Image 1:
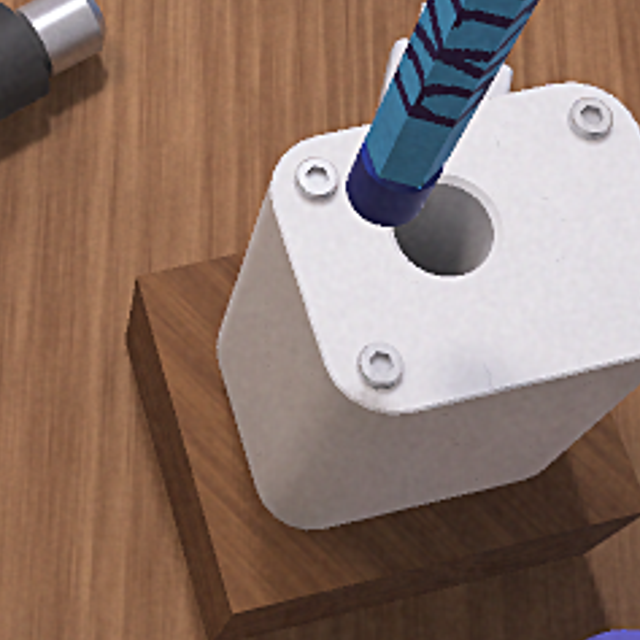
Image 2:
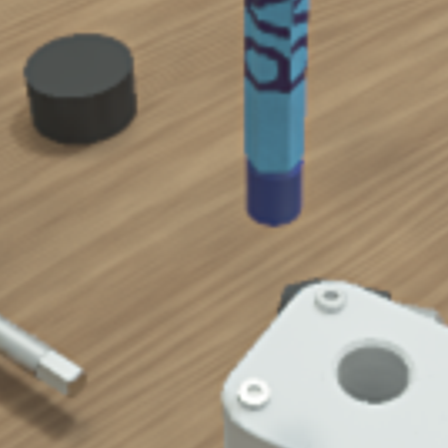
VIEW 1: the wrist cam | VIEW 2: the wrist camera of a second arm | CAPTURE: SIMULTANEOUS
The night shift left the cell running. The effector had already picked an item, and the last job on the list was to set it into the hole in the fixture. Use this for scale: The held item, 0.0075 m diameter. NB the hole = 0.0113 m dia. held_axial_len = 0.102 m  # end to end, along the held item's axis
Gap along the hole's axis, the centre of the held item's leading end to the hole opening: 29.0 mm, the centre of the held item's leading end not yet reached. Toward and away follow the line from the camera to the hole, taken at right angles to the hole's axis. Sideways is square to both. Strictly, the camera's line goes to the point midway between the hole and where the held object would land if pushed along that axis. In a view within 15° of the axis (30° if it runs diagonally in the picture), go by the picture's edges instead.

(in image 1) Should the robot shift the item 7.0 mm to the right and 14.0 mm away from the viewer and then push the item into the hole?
Yes. It's already straight, so go ahead.
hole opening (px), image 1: [445, 226]
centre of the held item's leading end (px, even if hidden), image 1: [383, 194]
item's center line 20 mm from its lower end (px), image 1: [430, 102]
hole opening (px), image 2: [373, 370]
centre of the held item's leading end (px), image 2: [273, 212]
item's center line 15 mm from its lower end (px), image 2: [274, 125]
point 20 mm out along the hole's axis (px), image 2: [383, 279]
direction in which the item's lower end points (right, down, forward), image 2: [-0.02, 0.60, 0.80]
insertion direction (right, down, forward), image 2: [-0.02, 0.60, 0.80]
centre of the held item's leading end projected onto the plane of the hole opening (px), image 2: [272, 351]
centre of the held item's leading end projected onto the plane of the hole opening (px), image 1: [332, 296]
